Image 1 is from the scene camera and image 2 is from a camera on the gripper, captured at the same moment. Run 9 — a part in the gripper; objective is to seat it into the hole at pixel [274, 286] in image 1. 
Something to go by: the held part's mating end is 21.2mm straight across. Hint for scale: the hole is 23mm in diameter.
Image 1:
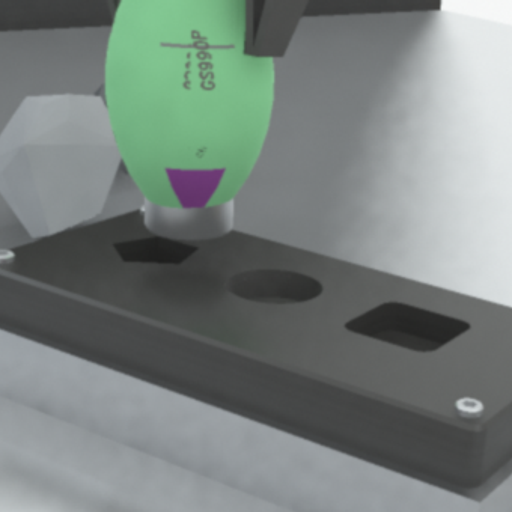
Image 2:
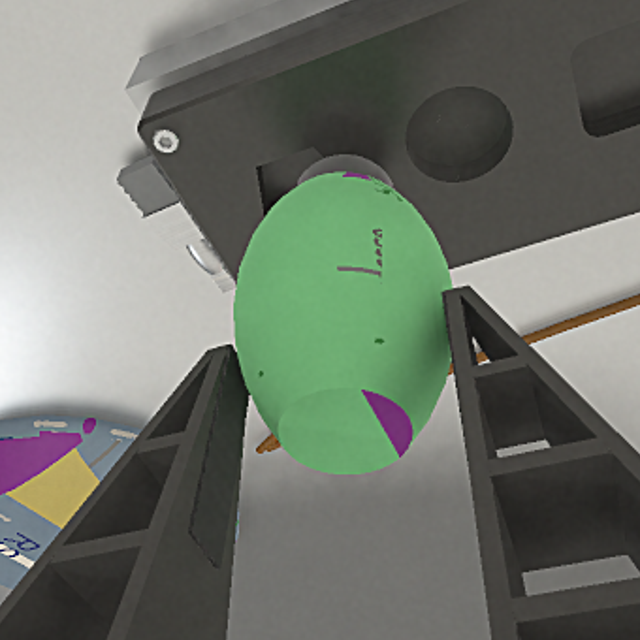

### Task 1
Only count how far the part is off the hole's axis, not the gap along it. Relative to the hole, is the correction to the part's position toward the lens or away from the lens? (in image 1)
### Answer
Toward the lens
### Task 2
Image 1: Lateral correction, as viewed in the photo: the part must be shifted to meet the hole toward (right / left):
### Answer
Right
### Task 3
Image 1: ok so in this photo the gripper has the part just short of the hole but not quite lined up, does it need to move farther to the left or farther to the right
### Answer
farther to the right
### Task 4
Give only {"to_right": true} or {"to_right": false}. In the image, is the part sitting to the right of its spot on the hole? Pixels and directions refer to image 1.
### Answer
{"to_right": false}
